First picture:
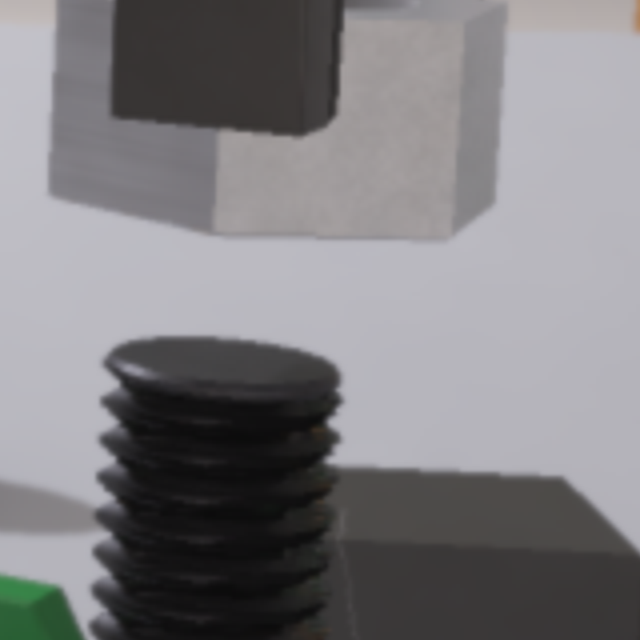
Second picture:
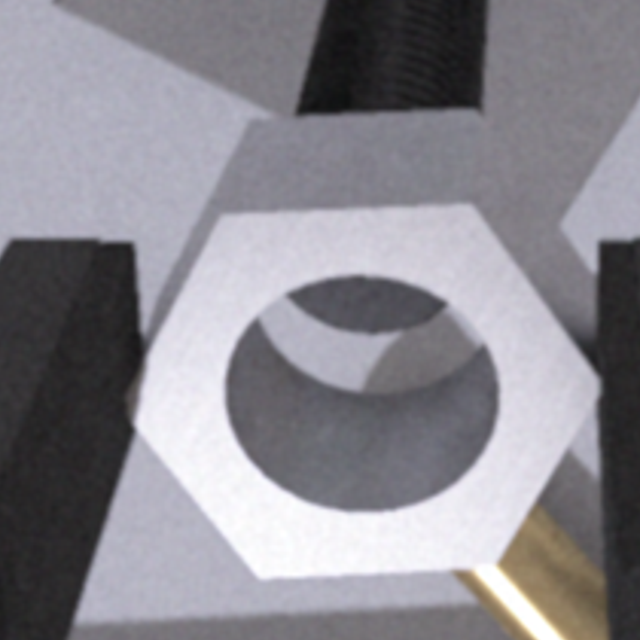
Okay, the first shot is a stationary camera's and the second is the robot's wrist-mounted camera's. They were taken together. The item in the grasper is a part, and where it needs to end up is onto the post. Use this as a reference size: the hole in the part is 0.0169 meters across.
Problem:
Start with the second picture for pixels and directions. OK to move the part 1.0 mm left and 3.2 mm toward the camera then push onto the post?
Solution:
No. That move goes the wrong way. Shift the part 1.0 mm left and 3.2 mm away from the camera. Then slide it straight on.
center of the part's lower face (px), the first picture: (272, 203)
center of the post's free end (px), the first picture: (223, 358)
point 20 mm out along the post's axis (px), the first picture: (240, 57)
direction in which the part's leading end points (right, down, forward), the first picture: [-0.03, 0.99, 0.10]
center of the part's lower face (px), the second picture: (377, 284)
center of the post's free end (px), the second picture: (369, 246)
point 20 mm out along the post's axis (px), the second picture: (344, 398)
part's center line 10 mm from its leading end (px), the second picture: (366, 365)
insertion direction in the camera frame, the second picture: [-0.01, -0.33, 0.95]
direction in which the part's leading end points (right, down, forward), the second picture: [-0.01, -0.33, 0.95]
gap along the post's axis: 10.9 mm
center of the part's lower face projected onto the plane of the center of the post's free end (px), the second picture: (388, 209)
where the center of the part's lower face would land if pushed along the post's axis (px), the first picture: (262, 368)
